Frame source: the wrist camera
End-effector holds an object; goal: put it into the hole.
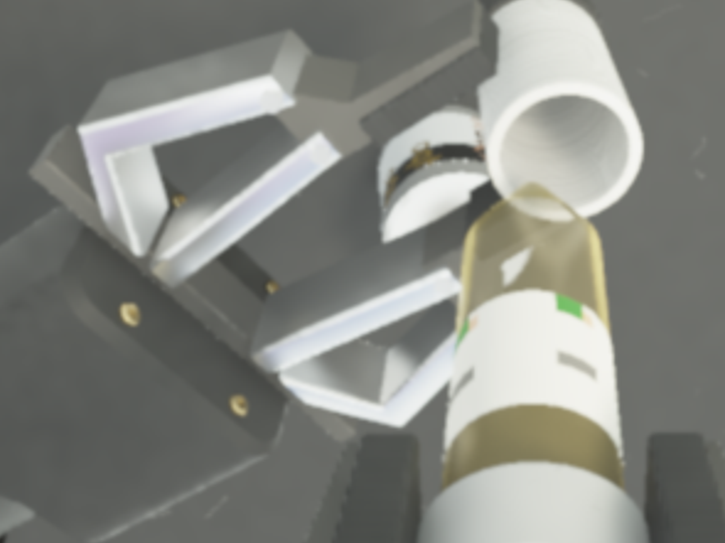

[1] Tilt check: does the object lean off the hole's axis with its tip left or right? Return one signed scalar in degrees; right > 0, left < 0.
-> +6
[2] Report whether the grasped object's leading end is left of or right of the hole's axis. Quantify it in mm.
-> left, 8.1 mm
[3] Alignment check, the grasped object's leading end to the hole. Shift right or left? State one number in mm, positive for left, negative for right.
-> -8.1
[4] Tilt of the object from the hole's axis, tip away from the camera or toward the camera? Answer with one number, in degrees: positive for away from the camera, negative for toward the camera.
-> +1
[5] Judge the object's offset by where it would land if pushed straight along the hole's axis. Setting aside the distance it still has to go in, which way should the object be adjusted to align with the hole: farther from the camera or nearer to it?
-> Nearer
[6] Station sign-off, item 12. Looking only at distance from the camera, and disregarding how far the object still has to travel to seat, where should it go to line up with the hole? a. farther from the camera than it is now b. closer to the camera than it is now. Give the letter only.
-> b
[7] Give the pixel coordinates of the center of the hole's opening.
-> (565, 154)
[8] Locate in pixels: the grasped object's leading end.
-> (532, 194)
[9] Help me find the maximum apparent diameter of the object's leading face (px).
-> 31 px
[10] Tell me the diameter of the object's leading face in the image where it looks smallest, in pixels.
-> 27 px
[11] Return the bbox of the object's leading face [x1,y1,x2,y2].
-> [516, 181, 547, 208]
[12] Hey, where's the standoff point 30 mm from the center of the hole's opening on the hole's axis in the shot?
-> (588, 238)
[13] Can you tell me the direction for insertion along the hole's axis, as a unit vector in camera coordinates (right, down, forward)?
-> [-0.11, -0.55, 0.83]
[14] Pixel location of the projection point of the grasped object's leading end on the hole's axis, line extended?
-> (565, 155)
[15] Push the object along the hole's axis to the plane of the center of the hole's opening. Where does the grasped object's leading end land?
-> (531, 193)
